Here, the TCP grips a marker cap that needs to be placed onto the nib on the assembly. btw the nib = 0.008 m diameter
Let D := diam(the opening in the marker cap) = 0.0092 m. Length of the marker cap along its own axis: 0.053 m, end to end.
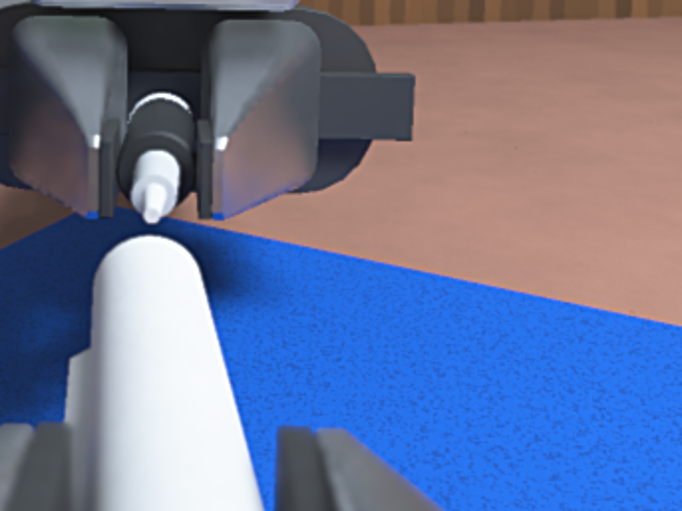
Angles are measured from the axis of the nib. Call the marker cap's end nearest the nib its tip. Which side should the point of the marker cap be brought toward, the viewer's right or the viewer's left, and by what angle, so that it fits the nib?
The viewer's right, 5°
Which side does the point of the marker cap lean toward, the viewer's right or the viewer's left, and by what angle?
The viewer's left, 5°
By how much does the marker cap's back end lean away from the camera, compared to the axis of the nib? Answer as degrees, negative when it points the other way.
1
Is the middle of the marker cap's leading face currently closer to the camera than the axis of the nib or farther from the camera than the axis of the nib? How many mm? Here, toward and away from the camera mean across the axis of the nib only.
0 mm
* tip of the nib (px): (152, 215)
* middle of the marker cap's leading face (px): (147, 287)
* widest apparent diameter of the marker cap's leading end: 107 px
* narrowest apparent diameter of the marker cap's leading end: 100 px
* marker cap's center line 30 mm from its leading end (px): (166, 454)
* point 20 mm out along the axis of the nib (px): (146, 266)
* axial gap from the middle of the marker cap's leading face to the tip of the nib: 27 mm
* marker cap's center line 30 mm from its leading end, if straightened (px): (132, 444)
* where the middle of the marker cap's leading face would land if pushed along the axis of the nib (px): (154, 213)
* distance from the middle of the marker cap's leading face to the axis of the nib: 0 mm
